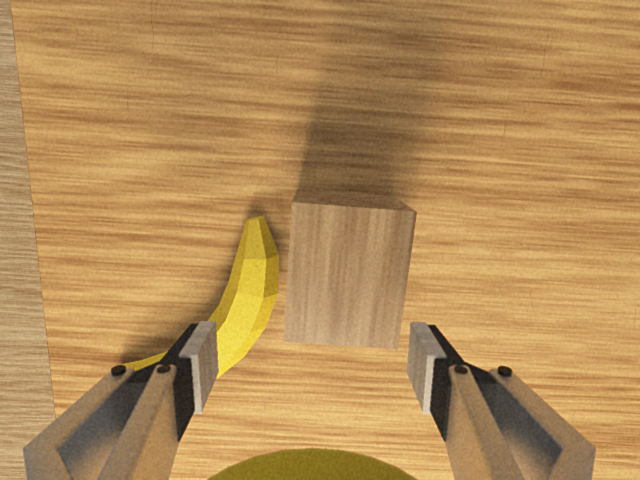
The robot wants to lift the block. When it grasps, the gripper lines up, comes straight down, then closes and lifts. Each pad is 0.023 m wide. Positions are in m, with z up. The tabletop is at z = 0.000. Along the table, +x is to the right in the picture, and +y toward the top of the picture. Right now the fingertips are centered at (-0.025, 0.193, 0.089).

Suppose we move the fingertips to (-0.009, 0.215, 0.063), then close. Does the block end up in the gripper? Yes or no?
No

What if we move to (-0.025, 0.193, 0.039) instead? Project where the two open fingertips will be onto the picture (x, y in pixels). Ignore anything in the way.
(239, 302) and (387, 303)

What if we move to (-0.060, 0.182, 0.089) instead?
(141, 370) and (330, 370)

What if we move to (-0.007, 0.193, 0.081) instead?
(260, 337) and (441, 338)

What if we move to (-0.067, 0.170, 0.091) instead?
(125, 397) and (313, 397)

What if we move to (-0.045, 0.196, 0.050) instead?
(196, 306) and (353, 306)

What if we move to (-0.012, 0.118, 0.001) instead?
(272, 381) and (391, 381)

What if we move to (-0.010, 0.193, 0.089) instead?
(249, 347) and (439, 347)

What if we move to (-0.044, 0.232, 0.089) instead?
(165, 265) and (367, 266)
